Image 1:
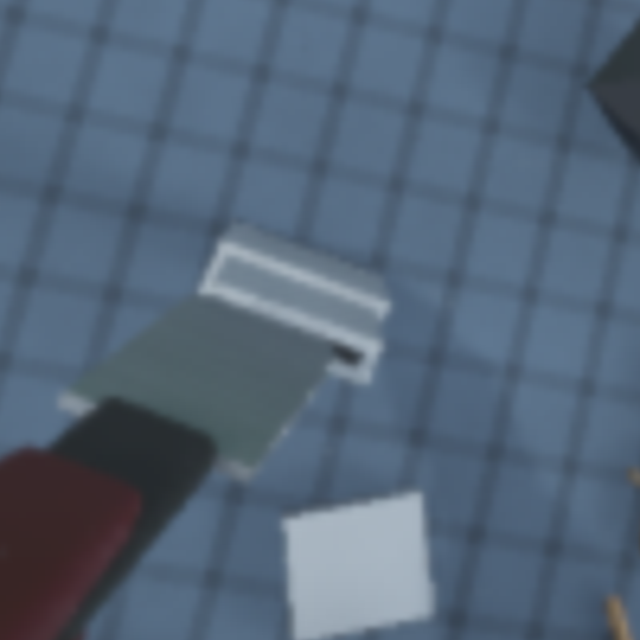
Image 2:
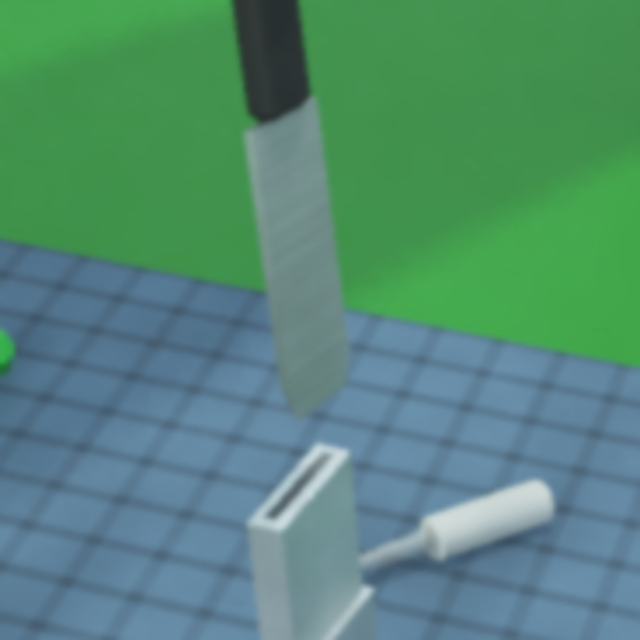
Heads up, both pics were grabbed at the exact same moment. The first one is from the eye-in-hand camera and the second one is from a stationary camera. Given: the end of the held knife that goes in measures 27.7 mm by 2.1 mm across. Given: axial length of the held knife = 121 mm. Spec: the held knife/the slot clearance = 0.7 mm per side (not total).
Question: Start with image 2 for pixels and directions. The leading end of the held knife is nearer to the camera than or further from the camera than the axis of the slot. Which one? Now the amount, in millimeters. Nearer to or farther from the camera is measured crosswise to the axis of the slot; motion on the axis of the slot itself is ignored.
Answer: Further, 2 mm
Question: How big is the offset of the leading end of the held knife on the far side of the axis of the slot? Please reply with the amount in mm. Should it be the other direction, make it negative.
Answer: +2
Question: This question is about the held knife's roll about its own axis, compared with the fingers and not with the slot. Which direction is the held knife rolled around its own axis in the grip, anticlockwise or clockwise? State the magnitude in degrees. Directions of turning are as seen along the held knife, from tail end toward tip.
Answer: 0 deg
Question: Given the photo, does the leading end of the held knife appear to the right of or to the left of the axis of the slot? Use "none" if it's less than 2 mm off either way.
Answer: Right
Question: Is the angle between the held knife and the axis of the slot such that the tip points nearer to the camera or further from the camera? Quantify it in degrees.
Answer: Nearer, 12 deg
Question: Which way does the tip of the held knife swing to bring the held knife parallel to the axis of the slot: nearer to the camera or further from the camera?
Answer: Further
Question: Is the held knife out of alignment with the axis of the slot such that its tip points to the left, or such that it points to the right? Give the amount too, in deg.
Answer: Right, 2 deg
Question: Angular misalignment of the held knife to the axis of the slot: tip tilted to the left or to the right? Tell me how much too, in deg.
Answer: Right, 2 deg
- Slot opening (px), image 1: x=290, y=334
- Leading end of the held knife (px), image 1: x=271, y=320
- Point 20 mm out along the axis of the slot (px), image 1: x=287, y=354
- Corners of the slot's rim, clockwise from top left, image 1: x=220, y=298, x=365, y=351, x=358, y=369, x=212, y=316
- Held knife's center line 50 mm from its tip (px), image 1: x=188, y=405
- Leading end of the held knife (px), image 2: x=320, y=403
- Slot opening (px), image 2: x=299, y=485
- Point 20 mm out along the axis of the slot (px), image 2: x=291, y=409
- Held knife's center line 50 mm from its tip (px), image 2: x=290, y=182
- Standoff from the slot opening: 20 mm
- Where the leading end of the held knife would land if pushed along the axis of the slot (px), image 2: x=327, y=477
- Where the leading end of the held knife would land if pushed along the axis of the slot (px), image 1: x=275, y=302
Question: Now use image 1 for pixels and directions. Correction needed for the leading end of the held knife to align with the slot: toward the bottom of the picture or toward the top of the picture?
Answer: Down
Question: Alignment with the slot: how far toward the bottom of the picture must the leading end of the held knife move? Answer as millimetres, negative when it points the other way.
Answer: +6
